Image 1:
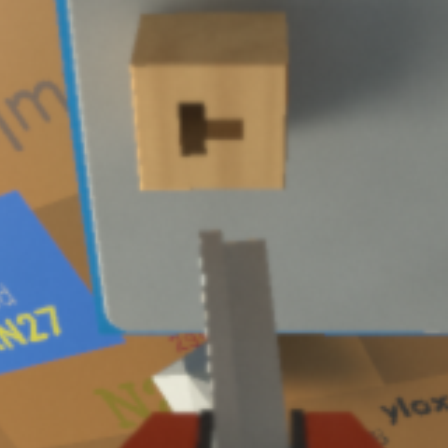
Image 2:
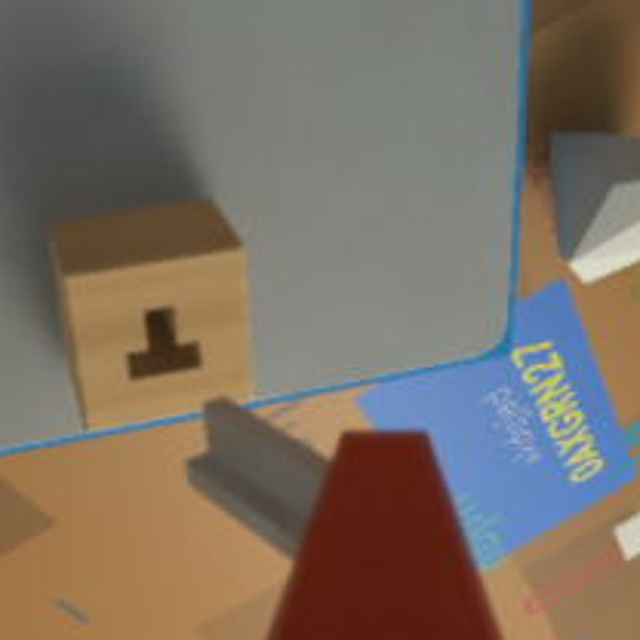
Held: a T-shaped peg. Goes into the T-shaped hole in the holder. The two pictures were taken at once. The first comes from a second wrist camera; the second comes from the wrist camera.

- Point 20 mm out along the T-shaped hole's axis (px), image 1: (206, 206)
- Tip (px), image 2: (216, 434)
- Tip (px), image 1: (232, 245)

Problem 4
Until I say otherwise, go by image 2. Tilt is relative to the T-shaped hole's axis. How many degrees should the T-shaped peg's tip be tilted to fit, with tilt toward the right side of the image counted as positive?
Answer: 19.5°

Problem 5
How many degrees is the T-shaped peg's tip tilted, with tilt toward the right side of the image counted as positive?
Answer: -19.5°
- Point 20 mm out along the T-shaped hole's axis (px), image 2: (198, 423)
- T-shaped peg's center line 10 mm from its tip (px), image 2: (271, 471)
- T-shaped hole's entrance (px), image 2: (162, 341)
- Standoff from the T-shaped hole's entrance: 28.2 mm

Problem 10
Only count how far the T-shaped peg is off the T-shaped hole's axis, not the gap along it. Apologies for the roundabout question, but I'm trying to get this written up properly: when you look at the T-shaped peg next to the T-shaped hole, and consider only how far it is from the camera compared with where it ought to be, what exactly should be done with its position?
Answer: Move it farther from the camera

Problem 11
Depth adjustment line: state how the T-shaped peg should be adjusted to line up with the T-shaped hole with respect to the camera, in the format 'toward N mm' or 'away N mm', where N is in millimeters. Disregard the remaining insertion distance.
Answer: away 3.4 mm

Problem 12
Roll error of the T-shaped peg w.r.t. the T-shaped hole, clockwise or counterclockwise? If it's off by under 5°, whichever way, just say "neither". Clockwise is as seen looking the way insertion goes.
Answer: neither
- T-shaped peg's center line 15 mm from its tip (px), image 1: (242, 348)
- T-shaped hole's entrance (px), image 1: (210, 129)
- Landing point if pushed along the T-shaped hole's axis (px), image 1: (235, 130)
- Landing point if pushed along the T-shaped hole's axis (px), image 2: (161, 316)

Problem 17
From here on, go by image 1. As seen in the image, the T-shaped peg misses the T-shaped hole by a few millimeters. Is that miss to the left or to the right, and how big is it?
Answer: To the right, 3.7 mm

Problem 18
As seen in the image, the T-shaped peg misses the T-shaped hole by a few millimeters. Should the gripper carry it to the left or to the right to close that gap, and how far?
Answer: To the left, 3.7 mm
